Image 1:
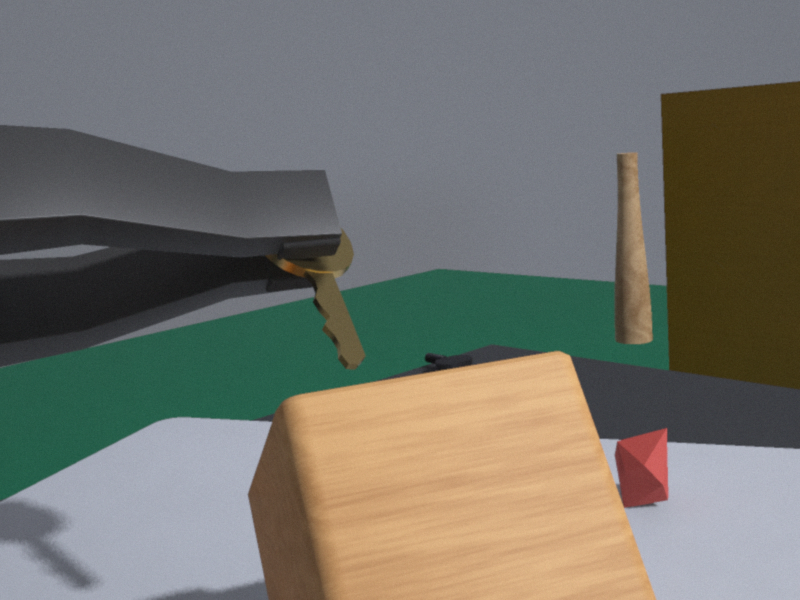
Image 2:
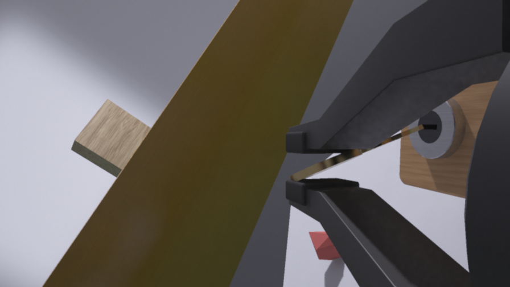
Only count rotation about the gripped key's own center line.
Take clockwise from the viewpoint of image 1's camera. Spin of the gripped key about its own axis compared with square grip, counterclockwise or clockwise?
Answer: Clockwise
